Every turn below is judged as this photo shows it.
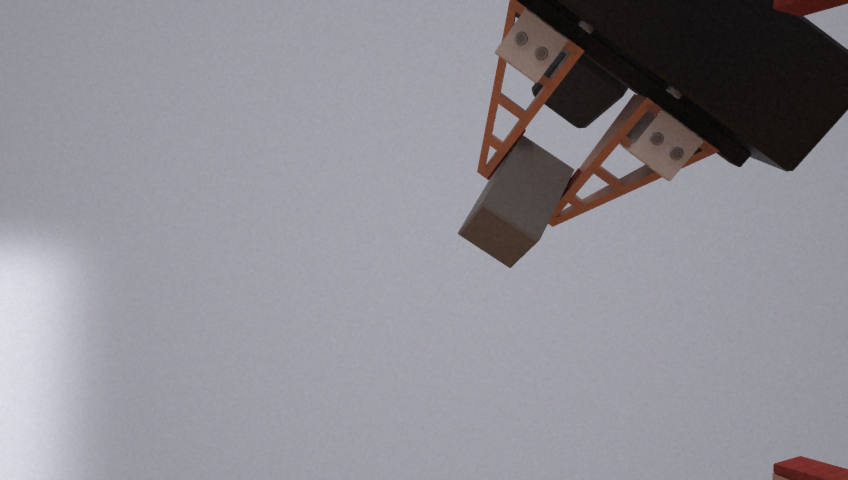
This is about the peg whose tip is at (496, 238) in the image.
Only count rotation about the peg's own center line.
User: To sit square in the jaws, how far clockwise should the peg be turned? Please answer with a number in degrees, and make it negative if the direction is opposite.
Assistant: 2
